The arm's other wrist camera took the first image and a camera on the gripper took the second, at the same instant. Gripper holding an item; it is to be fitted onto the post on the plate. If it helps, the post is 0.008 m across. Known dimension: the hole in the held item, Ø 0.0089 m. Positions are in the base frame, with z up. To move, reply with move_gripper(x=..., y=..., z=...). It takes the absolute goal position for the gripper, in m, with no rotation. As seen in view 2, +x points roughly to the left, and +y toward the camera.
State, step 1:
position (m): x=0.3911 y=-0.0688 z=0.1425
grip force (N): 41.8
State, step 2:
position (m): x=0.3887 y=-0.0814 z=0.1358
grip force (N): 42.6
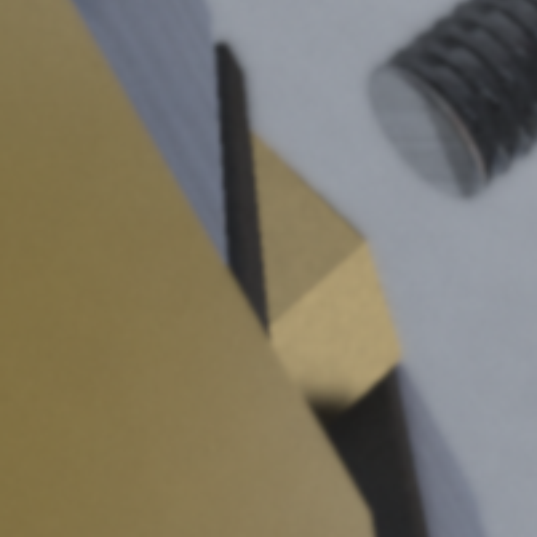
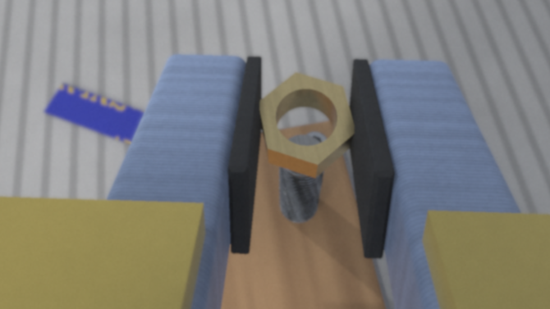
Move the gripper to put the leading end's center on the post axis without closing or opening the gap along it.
move_gripper(x=0.3887, y=-0.0814, z=0.1358)
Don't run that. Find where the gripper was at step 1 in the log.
x=0.3911 y=-0.0688 z=0.1425
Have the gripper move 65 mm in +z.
move_gripper(x=0.3887, y=-0.0814, z=0.2008)
